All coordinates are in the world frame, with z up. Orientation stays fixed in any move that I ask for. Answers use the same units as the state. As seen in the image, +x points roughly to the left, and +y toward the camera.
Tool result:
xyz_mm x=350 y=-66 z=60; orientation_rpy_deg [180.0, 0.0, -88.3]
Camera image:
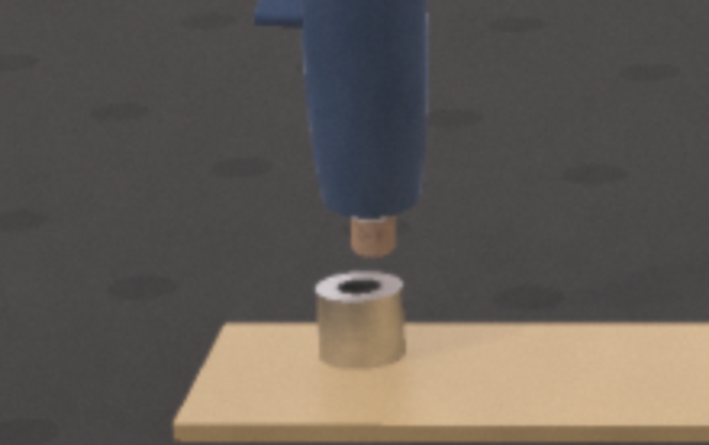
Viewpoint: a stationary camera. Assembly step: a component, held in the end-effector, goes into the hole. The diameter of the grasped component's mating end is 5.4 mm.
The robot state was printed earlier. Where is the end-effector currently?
x=350 y=-66 z=60
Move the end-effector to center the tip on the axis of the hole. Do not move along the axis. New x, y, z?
x=350 y=-56 z=60
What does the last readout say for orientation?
[180.0, 0.0, -88.3]
